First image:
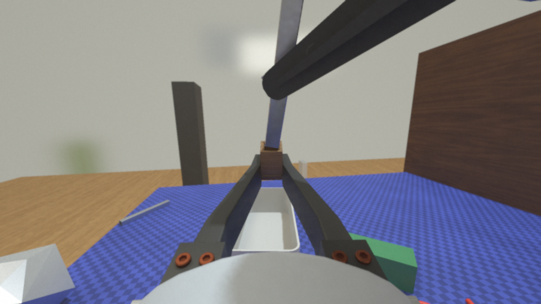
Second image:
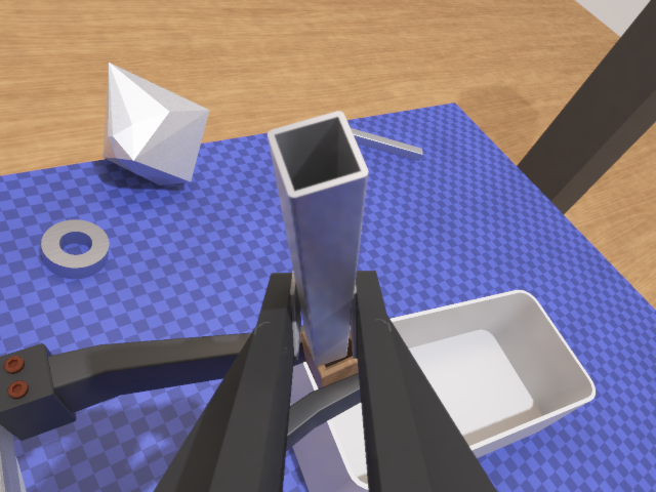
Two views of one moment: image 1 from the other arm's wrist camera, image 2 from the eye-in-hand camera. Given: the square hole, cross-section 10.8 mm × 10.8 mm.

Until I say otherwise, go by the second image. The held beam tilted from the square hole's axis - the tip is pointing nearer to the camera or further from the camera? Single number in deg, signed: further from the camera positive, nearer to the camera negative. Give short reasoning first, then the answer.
Tip at (326, 346)
50 mm back along its center line: (323, 294)
If it were straight, that would be at (321, 265)
The difference has a component of 28.1 px nearer to the camera
At about 4.06 px/mm, that's 28.1 / 4.06 = 6.9 mm
Its back end leans asin(6.9 / 50) = 8° that way, so its tip points further from the camera
Answer: 8
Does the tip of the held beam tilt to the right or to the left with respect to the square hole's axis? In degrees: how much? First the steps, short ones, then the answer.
Tip at (326, 346)
50 mm back along its center line: (323, 294)
If it were straight, that would be at (321, 265)
The difference has a component of 1.5 px to the right
At about 4.58 px/mm, that's 1.5 / 4.58 = 0.3 mm
Its back end leans asin(0.3 / 50) = 0° that way
Answer: 0°
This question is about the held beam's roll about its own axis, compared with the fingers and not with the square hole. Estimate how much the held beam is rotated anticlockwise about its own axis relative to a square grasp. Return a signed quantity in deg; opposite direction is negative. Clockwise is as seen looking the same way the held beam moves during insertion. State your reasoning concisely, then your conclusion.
Across its tip, its midline runs from (310, 351) to (341, 340)
Square in the fingers, that would run from (309, 346) to (342, 345)
So it's rolled about 18° anticlockwise
Answer: 18
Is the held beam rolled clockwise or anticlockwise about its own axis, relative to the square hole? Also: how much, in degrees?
clockwise, 6°
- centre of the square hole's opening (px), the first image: (271, 145)
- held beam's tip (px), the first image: (272, 143)
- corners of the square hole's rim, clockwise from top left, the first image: (264, 142), (278, 142), (278, 149), (263, 149)
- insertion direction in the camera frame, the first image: [0.02, 0.83, 0.56]
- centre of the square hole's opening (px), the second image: (334, 344)
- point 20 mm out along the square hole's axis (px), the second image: (333, 318)
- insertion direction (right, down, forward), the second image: [0.01, 0.51, 0.86]
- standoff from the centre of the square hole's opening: 3.8 mm
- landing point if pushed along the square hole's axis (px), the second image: (326, 350)
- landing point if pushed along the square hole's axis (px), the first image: (272, 148)
